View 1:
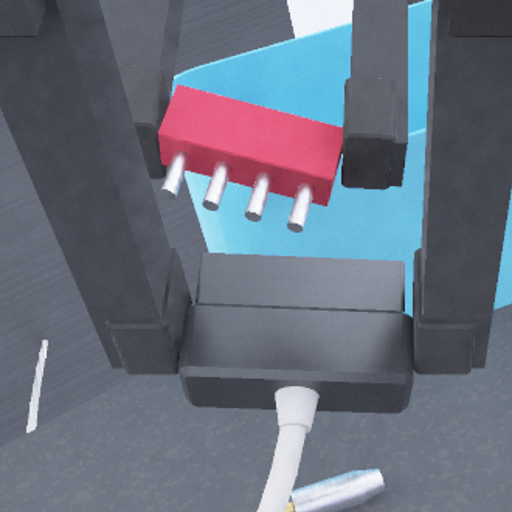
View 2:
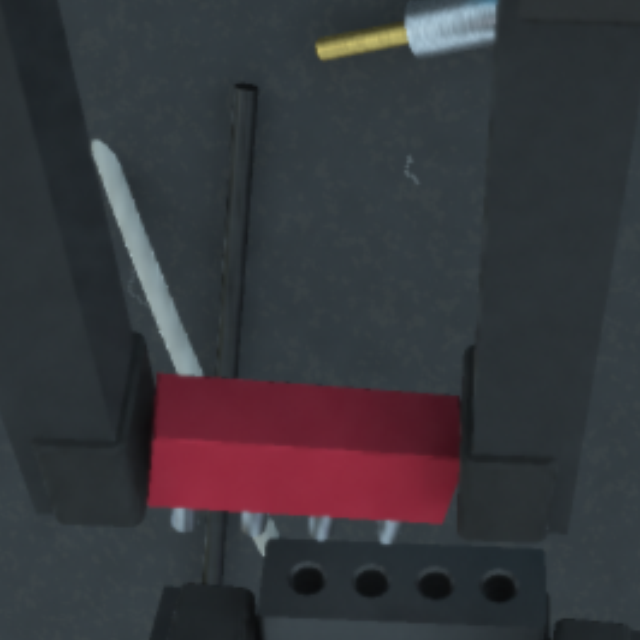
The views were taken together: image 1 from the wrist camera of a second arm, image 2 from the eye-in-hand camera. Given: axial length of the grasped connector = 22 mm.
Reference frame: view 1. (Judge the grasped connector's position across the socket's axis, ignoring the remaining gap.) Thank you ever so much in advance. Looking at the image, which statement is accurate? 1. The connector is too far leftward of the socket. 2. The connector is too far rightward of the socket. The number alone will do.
1
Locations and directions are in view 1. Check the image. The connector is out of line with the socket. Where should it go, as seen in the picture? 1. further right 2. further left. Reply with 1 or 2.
1
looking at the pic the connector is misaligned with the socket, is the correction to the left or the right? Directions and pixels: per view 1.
to the right
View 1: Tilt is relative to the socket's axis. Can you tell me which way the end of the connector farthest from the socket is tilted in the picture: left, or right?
Right
